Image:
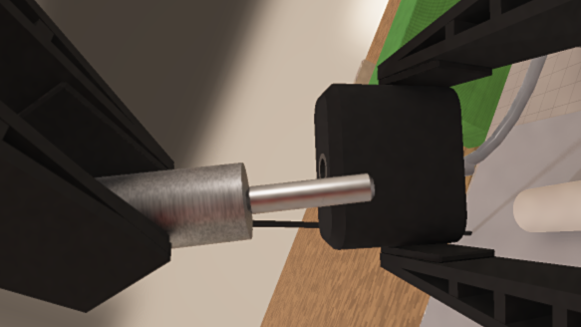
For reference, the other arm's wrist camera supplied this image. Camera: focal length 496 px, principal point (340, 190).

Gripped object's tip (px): (372, 186)
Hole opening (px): (322, 170)
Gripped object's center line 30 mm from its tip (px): (160, 210)
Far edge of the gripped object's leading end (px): (371, 186)
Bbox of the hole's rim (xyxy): [320, 158, 325, 181]
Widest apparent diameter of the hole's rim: 23 px
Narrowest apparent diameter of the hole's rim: 6 px
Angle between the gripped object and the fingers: 61.9°
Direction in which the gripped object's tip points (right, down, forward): [0.99, -0.11, 0.09]
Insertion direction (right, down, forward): [0.96, -0.03, 0.27]
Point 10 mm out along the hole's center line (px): (274, 171)
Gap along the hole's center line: 0.4 mm
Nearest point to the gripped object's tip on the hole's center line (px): (320, 170)
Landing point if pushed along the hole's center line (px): (375, 186)
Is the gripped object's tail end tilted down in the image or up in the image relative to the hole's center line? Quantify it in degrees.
Down, 5.0°
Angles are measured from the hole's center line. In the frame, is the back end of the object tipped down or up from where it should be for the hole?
down
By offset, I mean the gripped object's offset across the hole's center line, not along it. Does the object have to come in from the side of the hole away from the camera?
No
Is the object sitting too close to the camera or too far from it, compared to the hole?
Too close
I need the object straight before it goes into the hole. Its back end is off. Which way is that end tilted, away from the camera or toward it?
Away from the camera.
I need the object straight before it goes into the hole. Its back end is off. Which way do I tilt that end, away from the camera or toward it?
Toward the camera.
